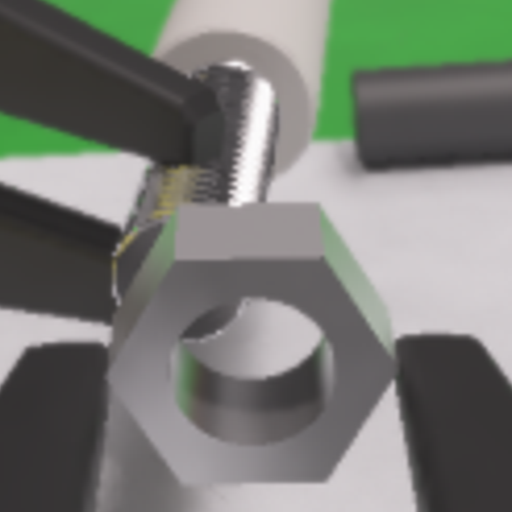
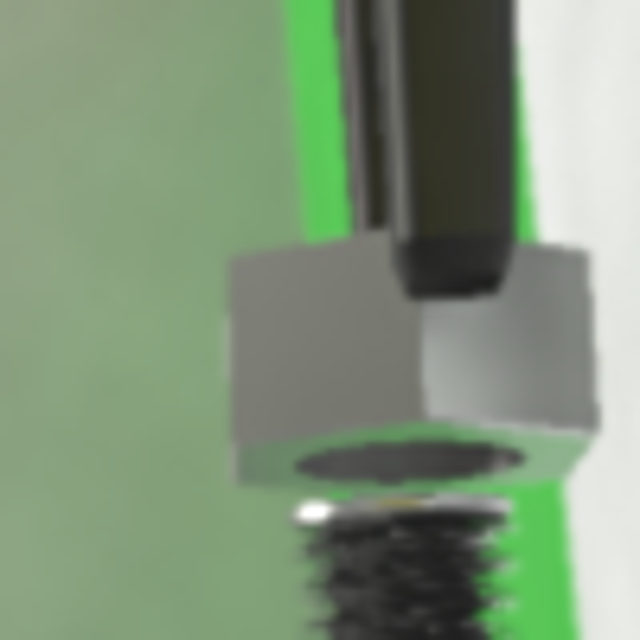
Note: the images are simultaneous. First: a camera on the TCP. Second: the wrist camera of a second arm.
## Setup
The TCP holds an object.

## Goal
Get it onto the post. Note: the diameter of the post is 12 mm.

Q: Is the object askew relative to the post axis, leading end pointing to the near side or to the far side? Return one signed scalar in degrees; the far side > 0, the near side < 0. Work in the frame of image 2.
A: -5
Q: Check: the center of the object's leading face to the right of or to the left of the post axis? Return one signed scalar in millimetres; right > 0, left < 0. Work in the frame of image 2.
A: +1
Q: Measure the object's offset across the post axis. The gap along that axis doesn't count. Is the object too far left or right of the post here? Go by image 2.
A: right
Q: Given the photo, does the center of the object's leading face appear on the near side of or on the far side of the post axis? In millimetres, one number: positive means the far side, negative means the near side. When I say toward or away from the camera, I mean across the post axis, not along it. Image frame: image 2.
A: +6
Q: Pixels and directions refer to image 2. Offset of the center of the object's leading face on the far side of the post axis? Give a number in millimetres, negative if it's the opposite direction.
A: +6
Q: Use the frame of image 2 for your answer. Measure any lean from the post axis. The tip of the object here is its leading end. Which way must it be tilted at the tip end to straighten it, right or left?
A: right
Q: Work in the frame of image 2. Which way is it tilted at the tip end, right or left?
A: left
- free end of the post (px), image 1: (179, 282)
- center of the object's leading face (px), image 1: (250, 309)
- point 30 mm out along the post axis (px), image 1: (127, 475)
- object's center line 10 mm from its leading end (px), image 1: (252, 372)
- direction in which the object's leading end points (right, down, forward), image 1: [0.00, -0.30, 0.95]
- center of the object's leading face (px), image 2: (410, 463)
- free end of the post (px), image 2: (400, 503)
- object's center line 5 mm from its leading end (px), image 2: (406, 372)
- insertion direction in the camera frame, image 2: [0.06, 0.99, -0.16]
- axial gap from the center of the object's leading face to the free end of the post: 3 mm
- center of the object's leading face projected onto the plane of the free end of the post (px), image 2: (413, 512)
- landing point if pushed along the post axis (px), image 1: (253, 295)
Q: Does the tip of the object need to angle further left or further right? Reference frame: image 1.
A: Further right
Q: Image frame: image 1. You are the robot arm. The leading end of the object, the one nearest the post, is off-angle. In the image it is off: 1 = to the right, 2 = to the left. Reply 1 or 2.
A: 2
